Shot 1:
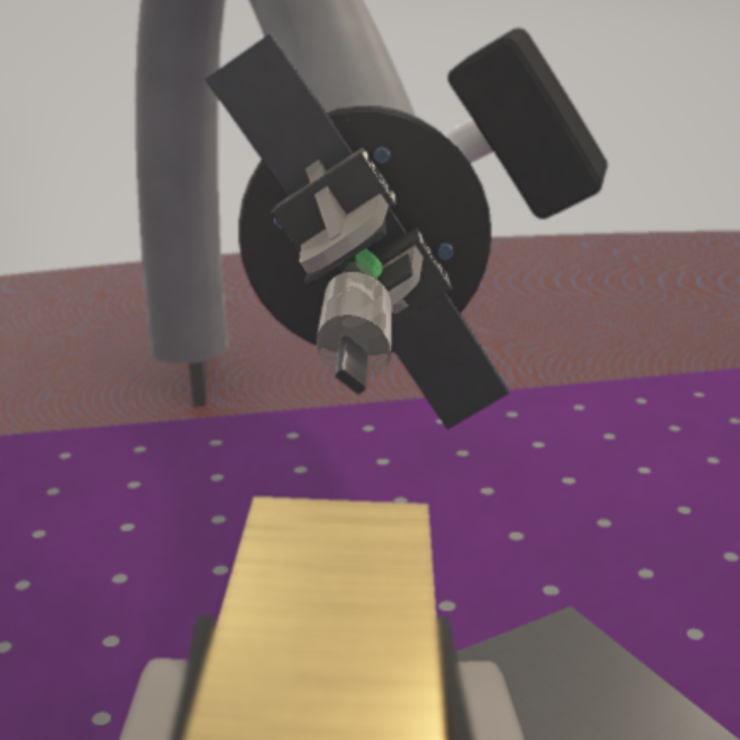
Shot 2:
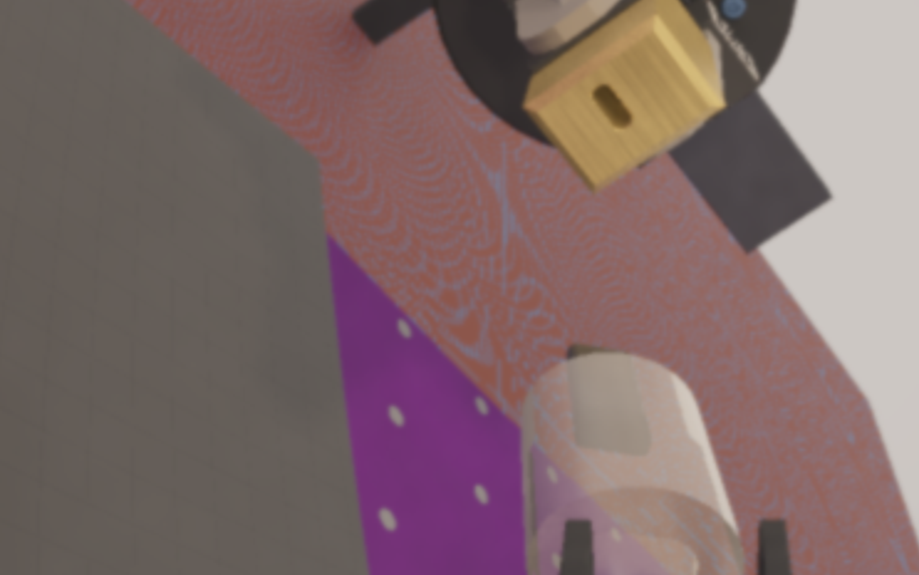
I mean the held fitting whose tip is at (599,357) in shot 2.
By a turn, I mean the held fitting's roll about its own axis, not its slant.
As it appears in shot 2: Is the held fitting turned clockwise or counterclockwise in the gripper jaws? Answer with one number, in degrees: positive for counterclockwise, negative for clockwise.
-14
